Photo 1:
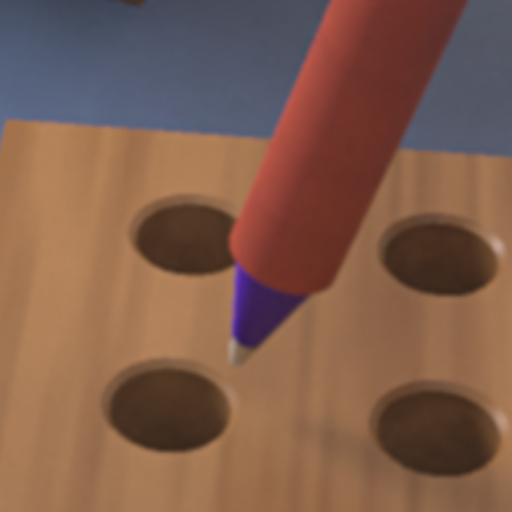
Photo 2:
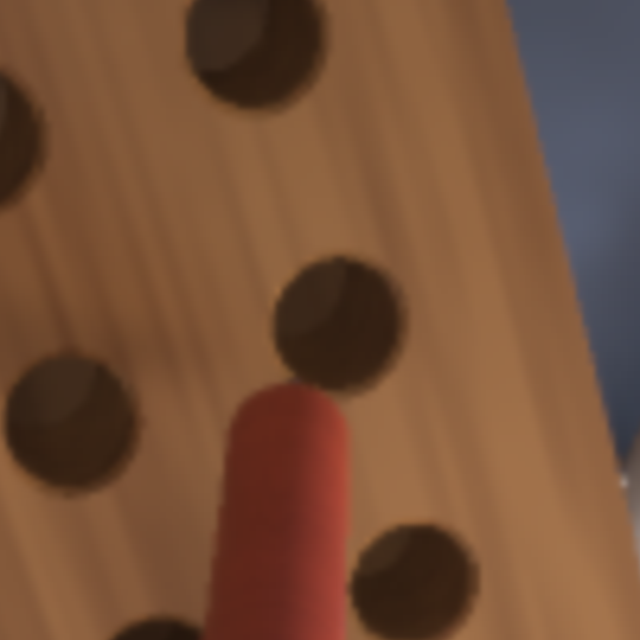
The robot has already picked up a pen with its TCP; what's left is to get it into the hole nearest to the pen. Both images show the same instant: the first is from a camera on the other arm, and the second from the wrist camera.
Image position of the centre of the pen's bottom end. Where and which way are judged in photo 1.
(235, 363)
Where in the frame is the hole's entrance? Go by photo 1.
(170, 404)
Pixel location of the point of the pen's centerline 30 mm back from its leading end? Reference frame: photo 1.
(357, 93)
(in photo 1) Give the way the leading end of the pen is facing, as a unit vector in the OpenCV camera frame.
[-0.27, 0.69, 0.67]
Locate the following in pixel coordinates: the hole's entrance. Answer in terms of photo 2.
(337, 326)
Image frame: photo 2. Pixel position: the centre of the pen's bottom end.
(293, 383)
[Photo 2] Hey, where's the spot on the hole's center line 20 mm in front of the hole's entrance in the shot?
(397, 385)
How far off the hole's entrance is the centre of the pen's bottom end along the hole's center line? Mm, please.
3.7 mm
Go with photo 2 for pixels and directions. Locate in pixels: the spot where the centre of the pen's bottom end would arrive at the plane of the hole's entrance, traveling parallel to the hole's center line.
(283, 372)
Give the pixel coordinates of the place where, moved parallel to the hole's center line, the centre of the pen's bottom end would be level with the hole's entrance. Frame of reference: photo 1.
(233, 394)
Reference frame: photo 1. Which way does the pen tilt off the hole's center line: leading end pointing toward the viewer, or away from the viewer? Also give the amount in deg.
toward, 2 deg
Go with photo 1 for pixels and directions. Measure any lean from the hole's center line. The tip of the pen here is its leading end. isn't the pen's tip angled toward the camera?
yes
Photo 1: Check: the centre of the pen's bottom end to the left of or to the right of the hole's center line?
right
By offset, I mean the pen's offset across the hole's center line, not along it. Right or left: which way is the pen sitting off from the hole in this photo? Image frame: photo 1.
right
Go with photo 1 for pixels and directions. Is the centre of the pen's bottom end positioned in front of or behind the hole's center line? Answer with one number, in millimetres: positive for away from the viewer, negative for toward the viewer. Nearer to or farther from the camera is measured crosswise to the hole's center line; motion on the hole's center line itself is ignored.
1.8
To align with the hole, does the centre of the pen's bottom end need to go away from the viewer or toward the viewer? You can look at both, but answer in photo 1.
toward
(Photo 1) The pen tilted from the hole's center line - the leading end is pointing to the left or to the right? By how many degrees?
left, 16 deg
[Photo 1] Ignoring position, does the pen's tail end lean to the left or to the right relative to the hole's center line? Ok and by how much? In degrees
right, 16 deg
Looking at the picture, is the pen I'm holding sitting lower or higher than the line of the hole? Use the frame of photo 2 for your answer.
lower
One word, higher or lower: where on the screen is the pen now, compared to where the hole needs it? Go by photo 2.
lower
